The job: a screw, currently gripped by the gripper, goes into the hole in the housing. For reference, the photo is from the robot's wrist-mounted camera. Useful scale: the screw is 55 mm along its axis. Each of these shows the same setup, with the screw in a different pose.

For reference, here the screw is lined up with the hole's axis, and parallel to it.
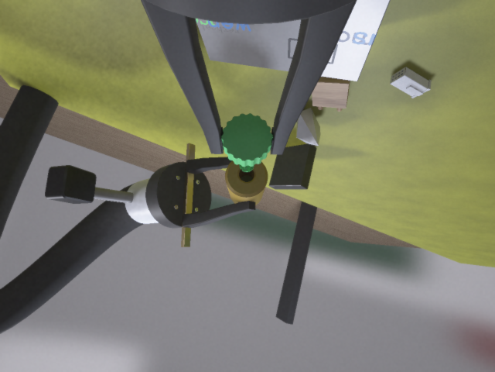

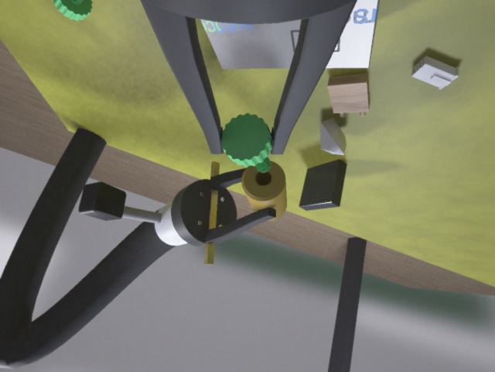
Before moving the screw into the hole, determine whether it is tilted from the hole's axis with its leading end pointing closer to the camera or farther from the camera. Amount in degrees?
Farther, 6.4 deg
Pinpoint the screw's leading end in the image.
(263, 165)
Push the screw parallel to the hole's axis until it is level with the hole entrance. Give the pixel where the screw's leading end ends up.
(266, 177)

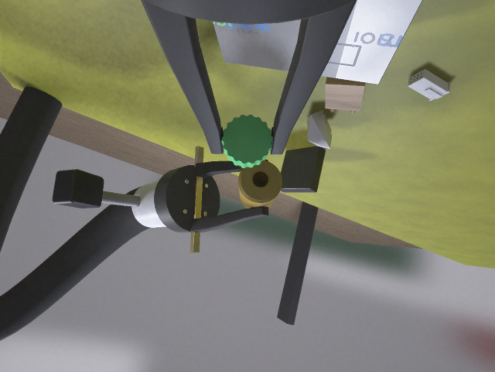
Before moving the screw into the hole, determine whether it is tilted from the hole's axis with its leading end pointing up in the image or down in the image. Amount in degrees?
Up, 4.6 deg
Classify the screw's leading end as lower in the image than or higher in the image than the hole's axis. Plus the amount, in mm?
Higher, 8.7 mm
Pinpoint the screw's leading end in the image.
(244, 160)
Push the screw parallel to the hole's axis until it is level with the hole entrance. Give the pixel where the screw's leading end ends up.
(244, 168)

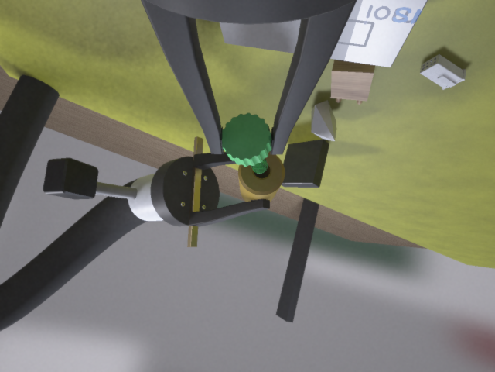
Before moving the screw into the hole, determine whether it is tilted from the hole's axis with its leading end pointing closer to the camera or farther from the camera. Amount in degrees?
Closer, 0.2 deg
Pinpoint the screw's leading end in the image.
(260, 166)
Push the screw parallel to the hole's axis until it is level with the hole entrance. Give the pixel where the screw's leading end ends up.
(259, 169)

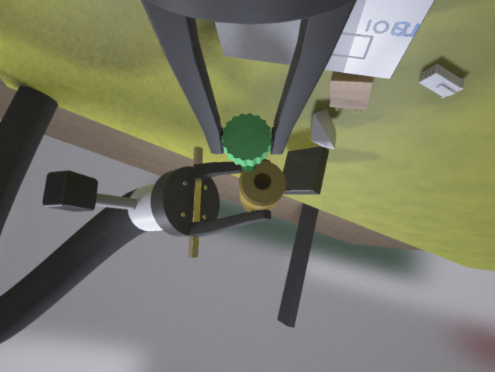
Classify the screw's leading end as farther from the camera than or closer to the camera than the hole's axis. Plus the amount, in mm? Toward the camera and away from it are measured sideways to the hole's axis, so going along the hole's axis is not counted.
Farther, 8.3 mm
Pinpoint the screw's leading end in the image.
(248, 165)
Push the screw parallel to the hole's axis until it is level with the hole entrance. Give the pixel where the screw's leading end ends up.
(248, 168)

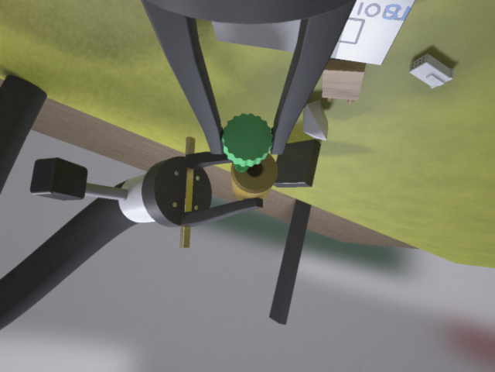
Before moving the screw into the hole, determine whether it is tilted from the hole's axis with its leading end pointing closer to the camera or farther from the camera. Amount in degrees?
Closer, 0.4 deg
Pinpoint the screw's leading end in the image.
(241, 164)
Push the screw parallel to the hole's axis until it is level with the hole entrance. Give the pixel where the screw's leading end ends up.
(241, 167)
